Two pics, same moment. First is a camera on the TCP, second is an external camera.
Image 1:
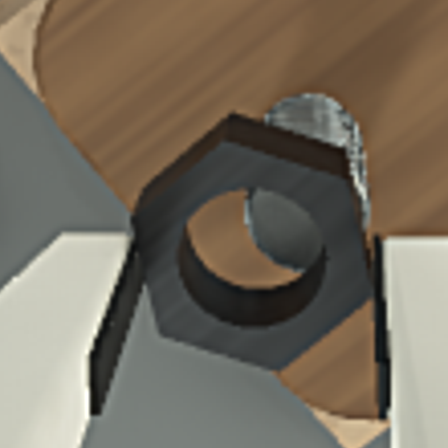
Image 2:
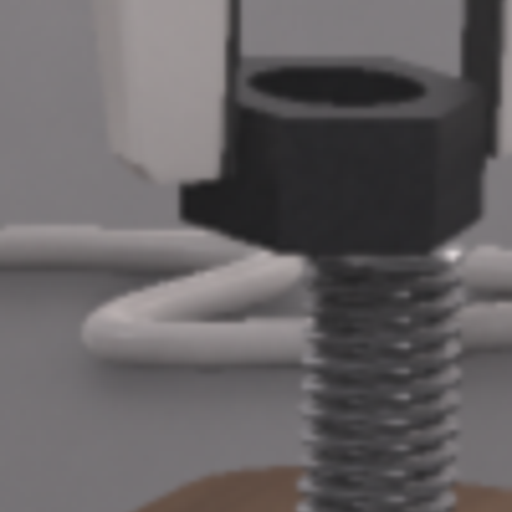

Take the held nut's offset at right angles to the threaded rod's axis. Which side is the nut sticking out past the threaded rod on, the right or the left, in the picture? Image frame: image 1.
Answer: left
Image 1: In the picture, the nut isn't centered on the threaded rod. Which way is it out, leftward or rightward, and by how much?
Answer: Leftward, 4.6 mm
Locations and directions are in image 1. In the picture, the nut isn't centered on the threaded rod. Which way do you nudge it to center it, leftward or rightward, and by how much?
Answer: Rightward, 4.6 mm
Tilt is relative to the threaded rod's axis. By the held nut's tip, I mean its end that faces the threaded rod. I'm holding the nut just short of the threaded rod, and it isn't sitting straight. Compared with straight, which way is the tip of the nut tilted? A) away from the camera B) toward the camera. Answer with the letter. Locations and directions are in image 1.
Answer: B
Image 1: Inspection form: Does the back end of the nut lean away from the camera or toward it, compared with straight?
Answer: The back end leans 3° away from the camera.
